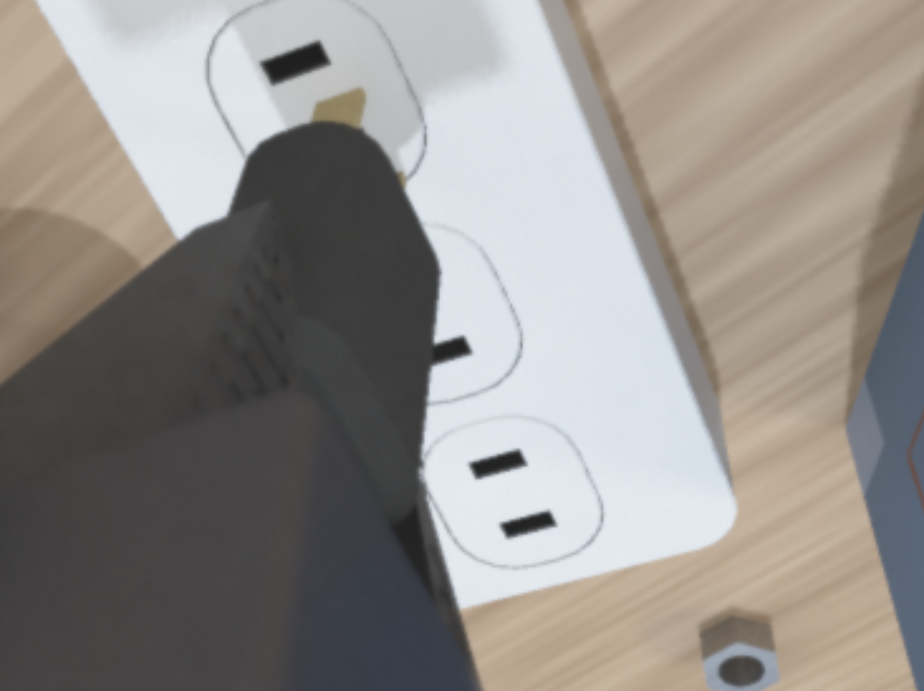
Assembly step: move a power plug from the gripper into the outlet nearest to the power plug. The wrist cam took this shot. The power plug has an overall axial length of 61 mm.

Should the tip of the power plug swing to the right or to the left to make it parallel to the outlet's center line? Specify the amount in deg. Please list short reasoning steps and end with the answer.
Tip at (362, 140)
50 mm back along its center line: (310, 380)
If it were straight, that would be at (311, 378)
The difference has a component of 0.2 px to the left
At about 10.18 px/mm, that's 0.2 / 10.18 = 0.0 mm
Its back end leans asin(0.0 / 50) = 0° that way
=> 0 degrees
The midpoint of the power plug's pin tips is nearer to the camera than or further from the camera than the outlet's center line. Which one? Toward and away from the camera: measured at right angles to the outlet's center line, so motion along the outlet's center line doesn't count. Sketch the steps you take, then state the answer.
Tip at (362, 140), outlet at (317, 106)
Gap along the axis ≈ 0.2 mm
Pushed straight in, it lands at (362, 139)
Its miss has a component of 20.8 px further from the camera
Scale that way ≈ 7.02 px/mm
Offset = 20.8 / 7.02 = 3.0 mm
=> further
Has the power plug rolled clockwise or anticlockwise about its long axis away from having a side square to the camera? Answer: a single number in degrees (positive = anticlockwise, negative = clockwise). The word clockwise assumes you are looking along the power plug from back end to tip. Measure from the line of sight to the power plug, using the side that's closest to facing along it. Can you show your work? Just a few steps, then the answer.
Across its tip, its midline runs from (340, 148) to (385, 132)
Square to the camera, that would run from (338, 135) to (386, 146)
So it's rolled about 35° anticlockwise
=> +35
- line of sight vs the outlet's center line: 28 degrees
